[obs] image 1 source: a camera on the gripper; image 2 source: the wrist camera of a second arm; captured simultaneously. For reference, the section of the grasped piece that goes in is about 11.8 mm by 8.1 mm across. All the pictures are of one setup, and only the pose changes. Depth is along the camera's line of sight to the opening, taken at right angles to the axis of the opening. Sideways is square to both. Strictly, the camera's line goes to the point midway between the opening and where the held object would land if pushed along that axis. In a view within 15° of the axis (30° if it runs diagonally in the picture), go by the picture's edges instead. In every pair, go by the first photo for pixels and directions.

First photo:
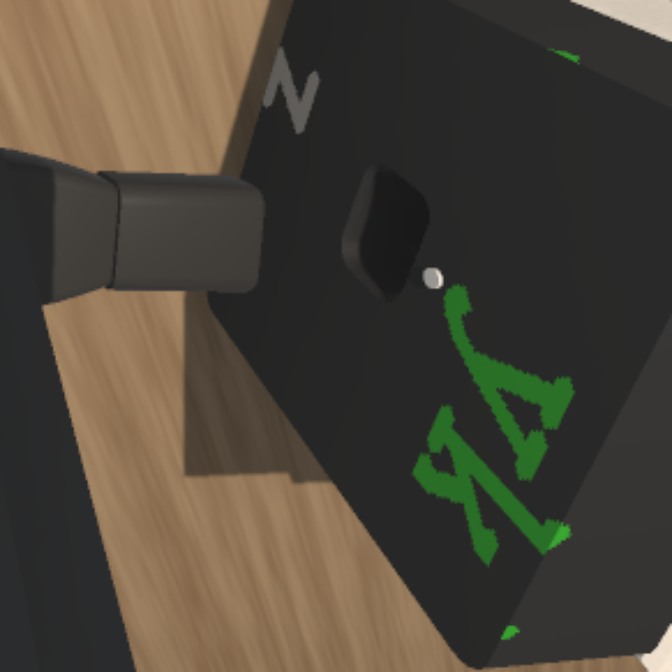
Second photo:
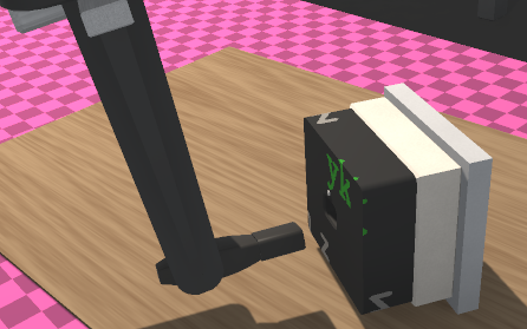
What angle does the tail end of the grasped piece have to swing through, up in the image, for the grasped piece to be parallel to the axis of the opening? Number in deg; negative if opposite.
-0.1
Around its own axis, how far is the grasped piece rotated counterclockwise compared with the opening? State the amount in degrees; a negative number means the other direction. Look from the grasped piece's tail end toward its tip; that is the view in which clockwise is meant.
17.4
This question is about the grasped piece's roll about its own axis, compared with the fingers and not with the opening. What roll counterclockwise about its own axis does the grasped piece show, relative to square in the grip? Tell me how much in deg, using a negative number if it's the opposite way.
17.4
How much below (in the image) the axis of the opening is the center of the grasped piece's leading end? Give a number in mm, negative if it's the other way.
0.4
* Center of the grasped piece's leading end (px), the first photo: (242, 232)

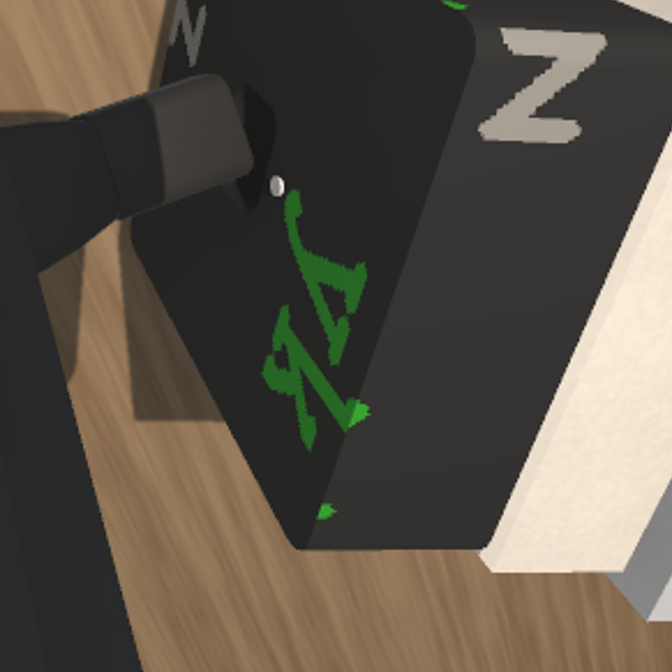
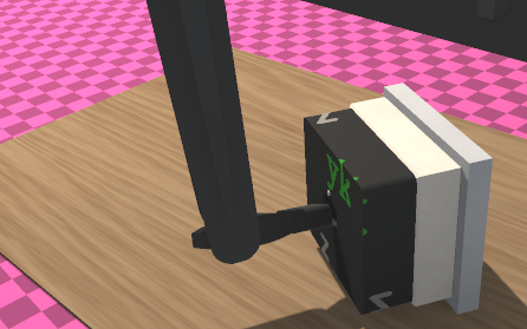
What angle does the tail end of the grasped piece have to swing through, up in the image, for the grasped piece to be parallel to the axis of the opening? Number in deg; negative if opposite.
20.0
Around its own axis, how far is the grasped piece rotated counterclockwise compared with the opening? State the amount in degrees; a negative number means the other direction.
28.8
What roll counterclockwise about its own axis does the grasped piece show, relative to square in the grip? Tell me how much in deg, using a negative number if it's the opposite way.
31.3
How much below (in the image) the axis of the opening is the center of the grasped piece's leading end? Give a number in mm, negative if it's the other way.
-2.8
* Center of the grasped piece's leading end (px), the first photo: (222, 122)

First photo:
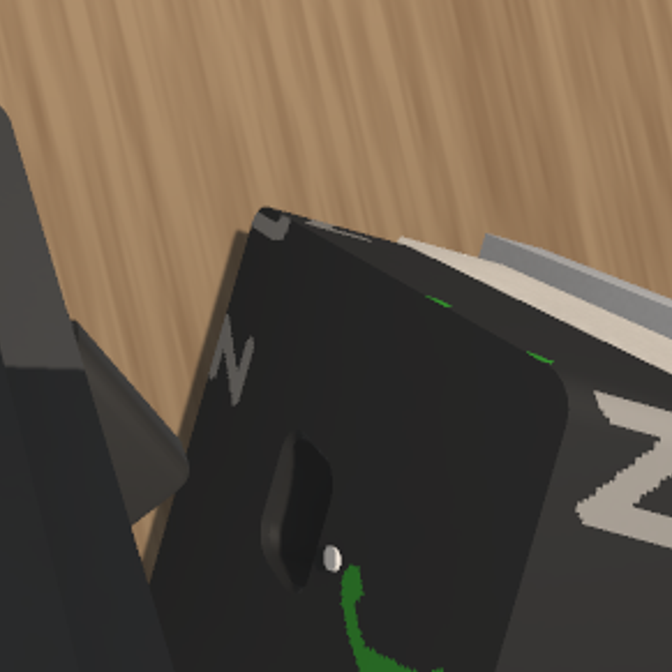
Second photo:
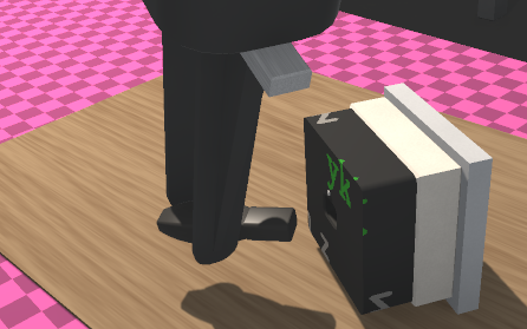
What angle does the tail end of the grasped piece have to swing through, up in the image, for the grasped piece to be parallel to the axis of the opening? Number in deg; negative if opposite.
-32.3
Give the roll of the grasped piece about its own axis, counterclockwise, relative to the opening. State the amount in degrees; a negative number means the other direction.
-5.0
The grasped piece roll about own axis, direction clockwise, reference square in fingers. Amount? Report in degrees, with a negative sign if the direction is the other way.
-21.8
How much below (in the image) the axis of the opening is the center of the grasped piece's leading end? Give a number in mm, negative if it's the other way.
2.1
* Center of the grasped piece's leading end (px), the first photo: (142, 491)

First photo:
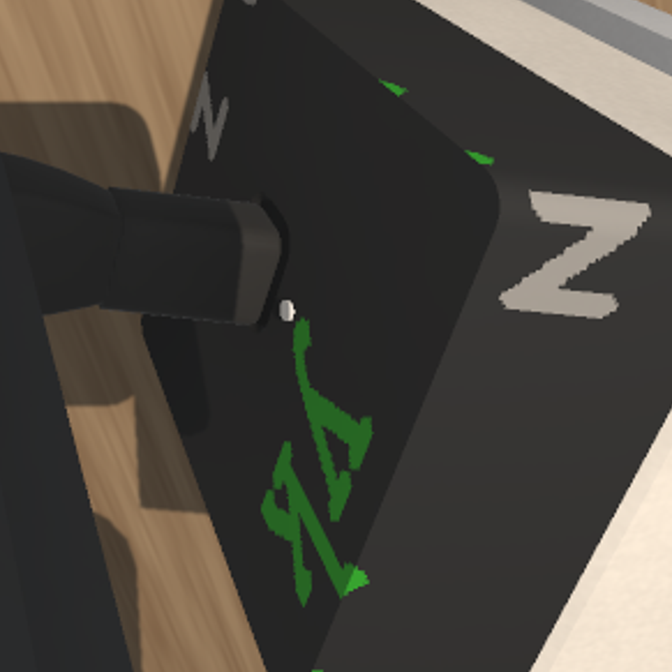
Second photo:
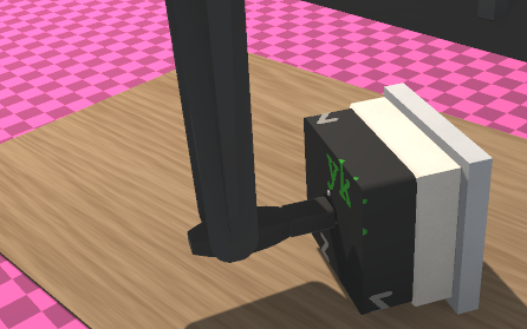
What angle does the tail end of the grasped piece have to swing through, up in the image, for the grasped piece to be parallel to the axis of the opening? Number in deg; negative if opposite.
-0.4
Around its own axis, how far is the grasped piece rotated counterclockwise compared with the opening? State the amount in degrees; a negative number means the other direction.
0.0
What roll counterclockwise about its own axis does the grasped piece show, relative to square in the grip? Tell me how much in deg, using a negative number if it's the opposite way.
0.0
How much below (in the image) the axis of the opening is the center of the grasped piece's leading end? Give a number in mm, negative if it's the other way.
0.3
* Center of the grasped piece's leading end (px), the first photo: (255, 263)

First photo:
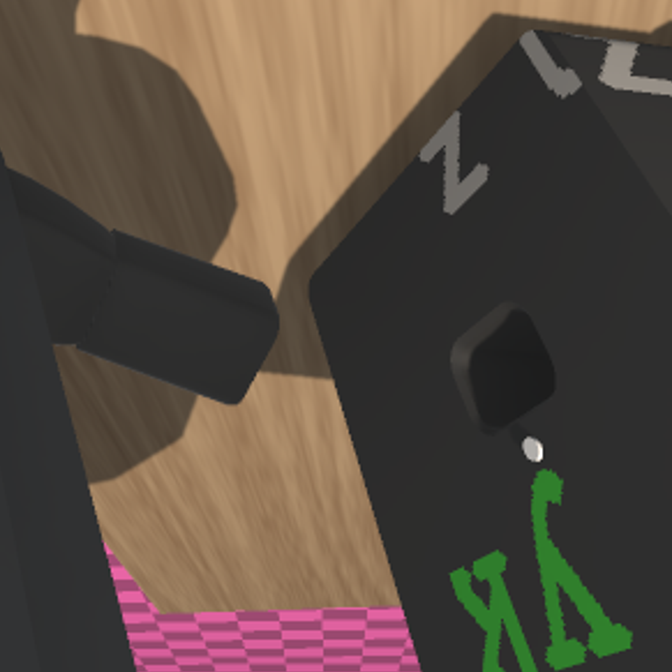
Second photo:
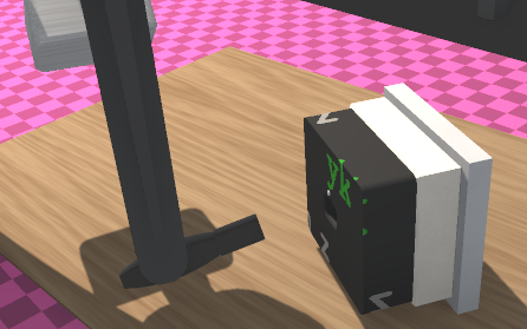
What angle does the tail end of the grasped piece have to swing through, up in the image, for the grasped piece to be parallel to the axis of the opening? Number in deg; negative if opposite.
-13.4
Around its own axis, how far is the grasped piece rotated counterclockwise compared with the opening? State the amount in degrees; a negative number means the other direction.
23.8
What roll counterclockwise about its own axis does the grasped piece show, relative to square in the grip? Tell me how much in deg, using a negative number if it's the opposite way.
0.8
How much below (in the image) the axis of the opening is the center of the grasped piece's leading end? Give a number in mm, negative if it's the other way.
0.3
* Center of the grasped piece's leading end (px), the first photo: (251, 344)
